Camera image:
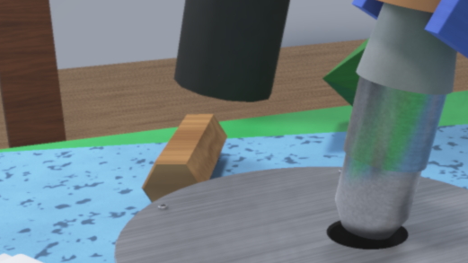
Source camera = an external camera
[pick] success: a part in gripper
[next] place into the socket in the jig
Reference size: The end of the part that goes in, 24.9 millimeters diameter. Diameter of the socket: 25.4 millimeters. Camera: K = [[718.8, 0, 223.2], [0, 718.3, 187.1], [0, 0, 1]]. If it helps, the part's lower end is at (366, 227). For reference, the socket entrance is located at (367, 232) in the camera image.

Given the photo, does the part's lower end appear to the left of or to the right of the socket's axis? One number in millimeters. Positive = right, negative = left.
-0.2
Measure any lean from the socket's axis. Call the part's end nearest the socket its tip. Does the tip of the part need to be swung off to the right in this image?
Yes.
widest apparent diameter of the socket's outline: 77 px
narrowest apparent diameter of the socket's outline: 30 px
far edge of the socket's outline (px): (367, 218)
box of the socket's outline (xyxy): [329, 218, 405, 248]
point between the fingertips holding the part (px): (416, 34)
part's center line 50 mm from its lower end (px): (403, 83)
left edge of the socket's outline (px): (329, 230)
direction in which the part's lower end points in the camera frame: [-0.15, 0.91, 0.37]
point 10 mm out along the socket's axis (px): (367, 204)
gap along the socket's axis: 1.8 mm
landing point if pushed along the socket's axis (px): (366, 232)
